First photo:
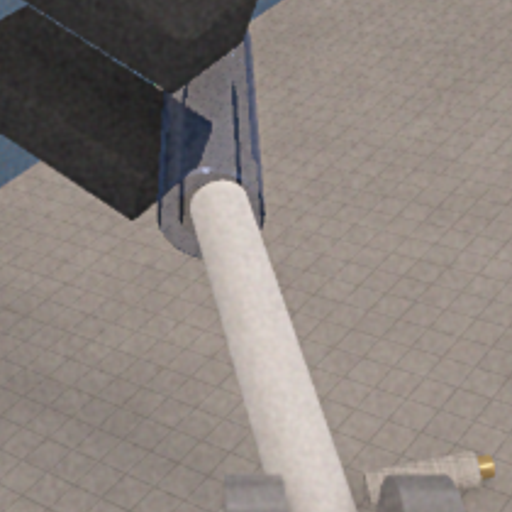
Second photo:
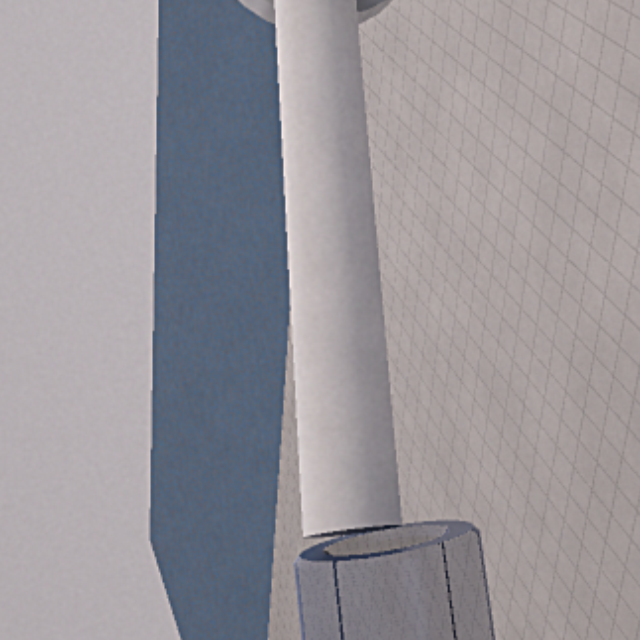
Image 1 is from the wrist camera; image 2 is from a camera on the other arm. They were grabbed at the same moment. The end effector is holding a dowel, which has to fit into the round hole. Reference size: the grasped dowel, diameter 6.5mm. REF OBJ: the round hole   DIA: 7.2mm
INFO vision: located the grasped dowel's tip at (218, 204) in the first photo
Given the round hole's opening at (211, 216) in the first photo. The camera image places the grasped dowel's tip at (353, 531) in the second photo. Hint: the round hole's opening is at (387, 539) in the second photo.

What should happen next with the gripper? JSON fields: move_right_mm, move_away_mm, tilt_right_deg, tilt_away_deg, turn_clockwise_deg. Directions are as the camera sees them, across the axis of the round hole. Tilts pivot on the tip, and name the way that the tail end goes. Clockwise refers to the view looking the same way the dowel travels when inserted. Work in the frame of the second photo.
{"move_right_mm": 2.1, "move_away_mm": -0.5, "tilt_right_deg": -3, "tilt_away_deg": -11, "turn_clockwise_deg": 0}
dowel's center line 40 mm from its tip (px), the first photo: (308, 487)
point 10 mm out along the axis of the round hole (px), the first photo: (211, 268)
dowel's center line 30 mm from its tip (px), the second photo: (323, 108)
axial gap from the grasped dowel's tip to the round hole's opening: 0.8 mm
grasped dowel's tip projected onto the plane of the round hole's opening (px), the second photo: (354, 544)
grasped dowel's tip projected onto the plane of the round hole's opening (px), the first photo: (218, 201)

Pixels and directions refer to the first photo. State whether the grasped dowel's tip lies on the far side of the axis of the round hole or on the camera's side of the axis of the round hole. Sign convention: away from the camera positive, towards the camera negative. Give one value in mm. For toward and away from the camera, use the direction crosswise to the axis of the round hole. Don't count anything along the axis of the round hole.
-2.0

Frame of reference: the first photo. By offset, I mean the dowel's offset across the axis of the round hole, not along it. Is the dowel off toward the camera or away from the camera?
toward the camera
